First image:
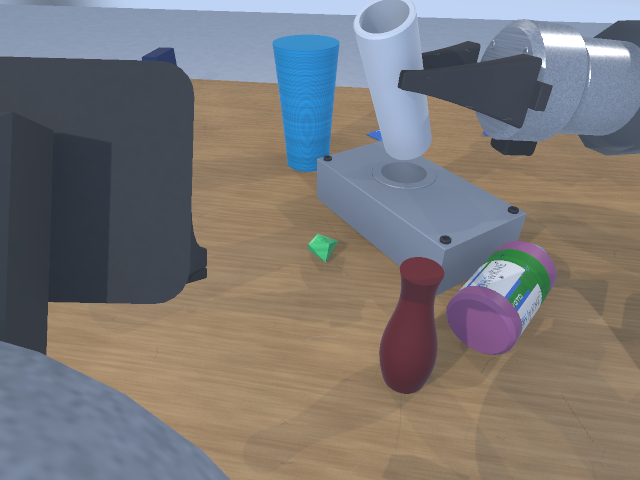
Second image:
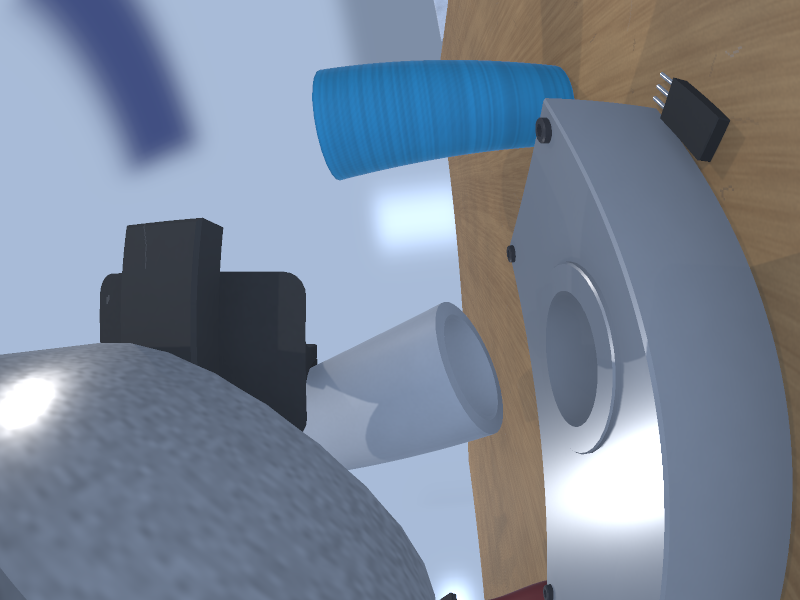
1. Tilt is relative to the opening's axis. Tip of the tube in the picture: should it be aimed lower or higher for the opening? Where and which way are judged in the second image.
lower

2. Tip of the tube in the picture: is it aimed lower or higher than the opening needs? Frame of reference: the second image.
higher

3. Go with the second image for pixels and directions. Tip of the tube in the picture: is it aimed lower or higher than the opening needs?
higher

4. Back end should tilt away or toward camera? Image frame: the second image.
toward

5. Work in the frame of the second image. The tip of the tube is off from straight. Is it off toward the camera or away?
toward

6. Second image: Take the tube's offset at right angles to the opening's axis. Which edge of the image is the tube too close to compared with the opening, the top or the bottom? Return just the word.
top
